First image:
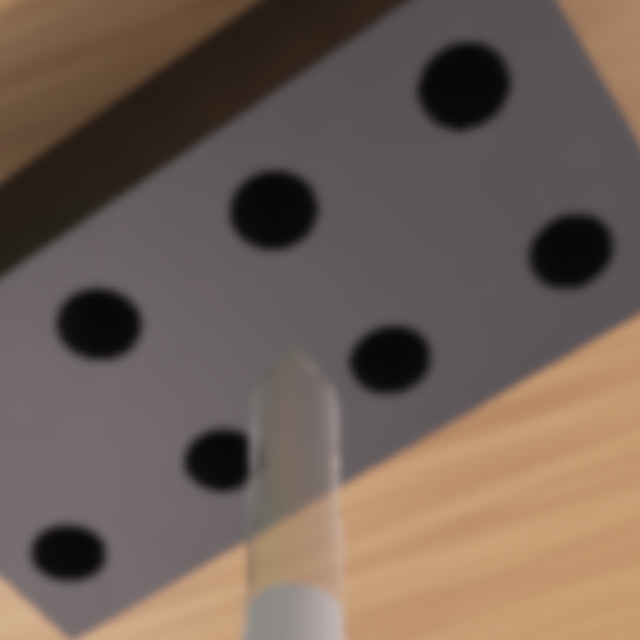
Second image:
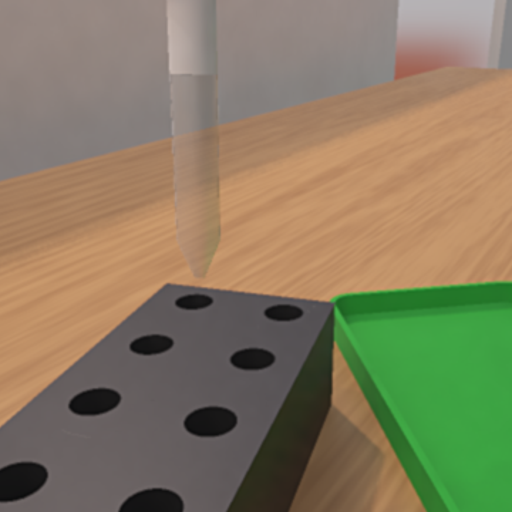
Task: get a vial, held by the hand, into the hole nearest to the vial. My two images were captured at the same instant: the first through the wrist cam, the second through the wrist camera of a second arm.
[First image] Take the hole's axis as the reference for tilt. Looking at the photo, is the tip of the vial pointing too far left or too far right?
It's pointing too far right.
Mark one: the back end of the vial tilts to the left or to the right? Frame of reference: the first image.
left
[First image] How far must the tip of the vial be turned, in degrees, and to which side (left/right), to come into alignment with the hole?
5 degrees, left
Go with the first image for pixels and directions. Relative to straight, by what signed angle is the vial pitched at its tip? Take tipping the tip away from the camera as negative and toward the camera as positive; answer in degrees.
+3°
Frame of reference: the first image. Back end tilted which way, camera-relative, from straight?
Away from the camera.
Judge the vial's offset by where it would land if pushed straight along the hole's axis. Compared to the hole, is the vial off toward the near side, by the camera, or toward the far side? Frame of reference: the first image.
Toward the far side, 1 mm.
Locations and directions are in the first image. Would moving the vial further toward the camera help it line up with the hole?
Yes
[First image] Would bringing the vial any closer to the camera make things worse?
No
